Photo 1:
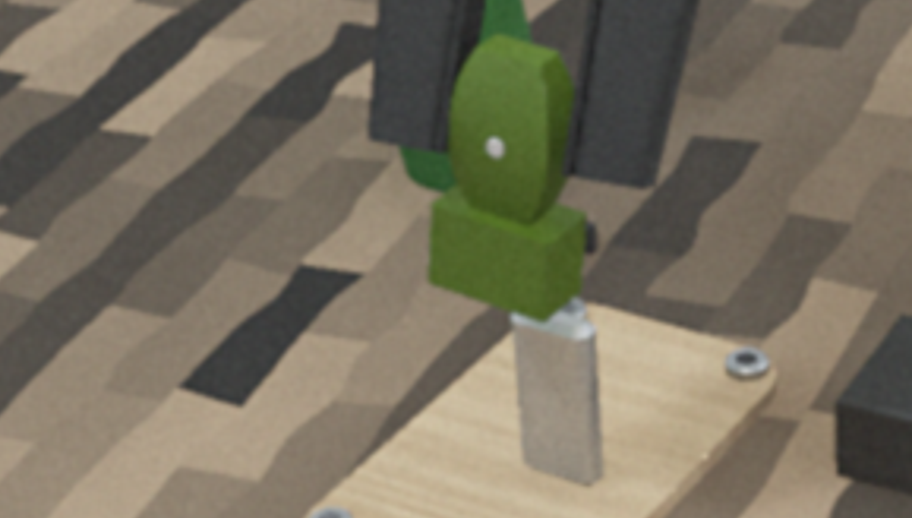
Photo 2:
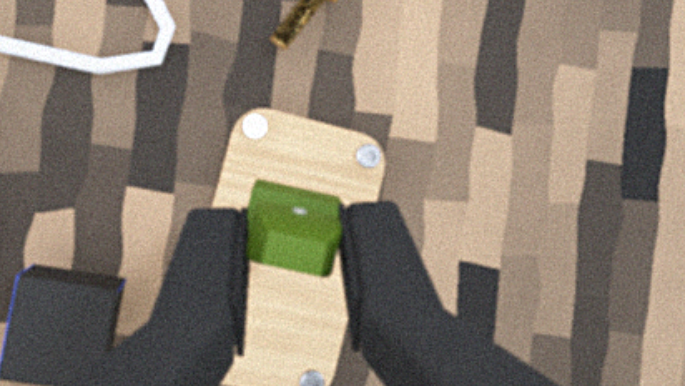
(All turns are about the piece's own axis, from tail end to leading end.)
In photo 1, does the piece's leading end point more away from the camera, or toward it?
away
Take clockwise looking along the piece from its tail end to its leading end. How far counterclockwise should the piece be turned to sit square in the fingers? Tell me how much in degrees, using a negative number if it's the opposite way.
+15
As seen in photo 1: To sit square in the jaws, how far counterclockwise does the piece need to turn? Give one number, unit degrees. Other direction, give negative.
+15
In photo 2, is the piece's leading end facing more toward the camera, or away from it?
away
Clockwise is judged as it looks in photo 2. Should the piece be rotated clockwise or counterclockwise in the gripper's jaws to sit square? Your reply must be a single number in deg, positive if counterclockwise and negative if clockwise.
+15
